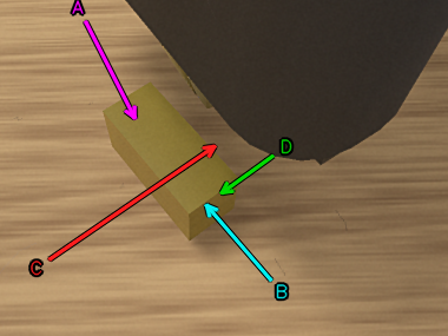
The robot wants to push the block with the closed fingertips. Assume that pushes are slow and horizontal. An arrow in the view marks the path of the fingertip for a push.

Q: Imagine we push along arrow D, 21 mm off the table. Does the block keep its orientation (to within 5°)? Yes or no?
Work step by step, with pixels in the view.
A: The push goes from (272, 156) to (222, 192).
In the view, it goes mostly left.
The center of mass is at (169, 160). Projected to the push's height, it's at (168, 149).
The push's line passes below the center of mass.
Pushing left, below the center of mass, turns it clockwise.
Answer: No
